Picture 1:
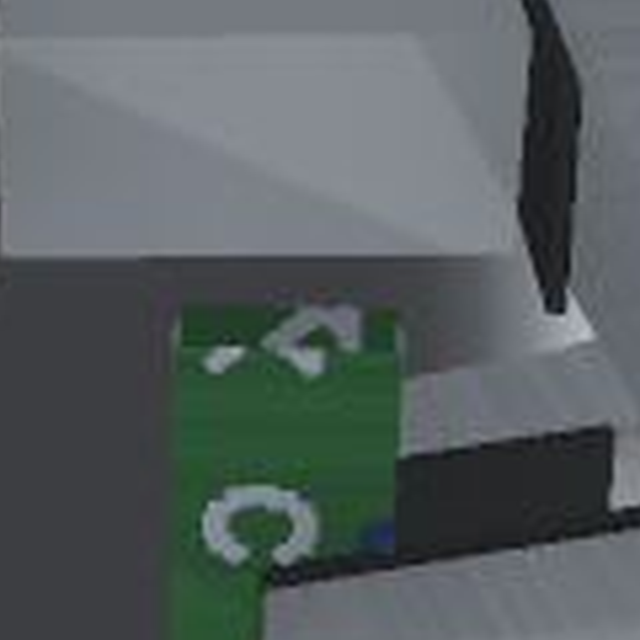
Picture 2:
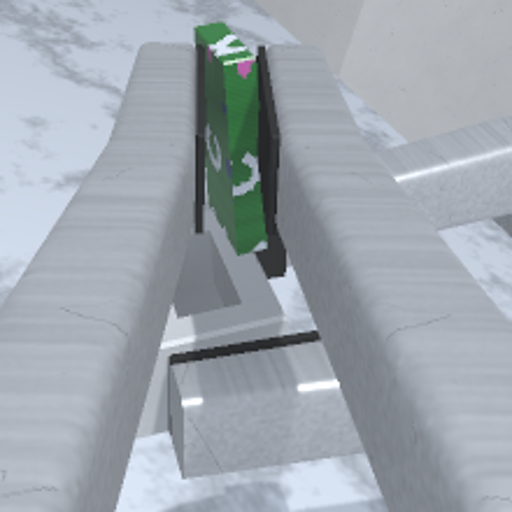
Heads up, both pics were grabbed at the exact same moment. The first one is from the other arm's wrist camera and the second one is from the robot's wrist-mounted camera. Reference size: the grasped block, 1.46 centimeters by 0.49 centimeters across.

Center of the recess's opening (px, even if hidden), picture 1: (263, 161)
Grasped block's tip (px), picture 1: (287, 327)
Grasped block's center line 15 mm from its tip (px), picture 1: (282, 508)
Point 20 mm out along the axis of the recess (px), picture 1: (257, 403)
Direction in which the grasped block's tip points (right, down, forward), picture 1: [0.01, -0.91, -0.41]
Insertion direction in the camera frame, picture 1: [0.01, -0.91, -0.41]
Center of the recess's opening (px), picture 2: (194, 271)
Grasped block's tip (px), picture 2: (237, 227)
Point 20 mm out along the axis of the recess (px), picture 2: (184, 164)
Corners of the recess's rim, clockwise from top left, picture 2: (152, 242), (209, 230), (242, 303), (177, 318)
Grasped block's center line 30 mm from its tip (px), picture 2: (224, 56)
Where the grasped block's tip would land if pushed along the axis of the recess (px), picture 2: (240, 267)
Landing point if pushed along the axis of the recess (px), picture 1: (290, 227)

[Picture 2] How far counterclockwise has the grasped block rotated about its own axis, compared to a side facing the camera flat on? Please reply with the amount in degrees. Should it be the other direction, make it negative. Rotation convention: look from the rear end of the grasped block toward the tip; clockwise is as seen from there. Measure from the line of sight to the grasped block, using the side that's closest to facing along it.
17

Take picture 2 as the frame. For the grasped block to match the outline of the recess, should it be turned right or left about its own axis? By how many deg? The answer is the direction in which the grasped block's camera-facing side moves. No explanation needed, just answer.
Left, 3 degrees

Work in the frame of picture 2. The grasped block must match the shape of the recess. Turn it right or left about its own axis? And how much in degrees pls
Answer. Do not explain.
Left, 3 degrees

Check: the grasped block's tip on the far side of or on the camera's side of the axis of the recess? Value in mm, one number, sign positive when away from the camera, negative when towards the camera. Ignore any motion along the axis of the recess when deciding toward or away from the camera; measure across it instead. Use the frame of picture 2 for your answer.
0.1

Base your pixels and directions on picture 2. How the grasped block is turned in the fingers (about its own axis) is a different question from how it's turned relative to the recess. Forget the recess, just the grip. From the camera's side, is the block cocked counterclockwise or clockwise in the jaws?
counterclockwise
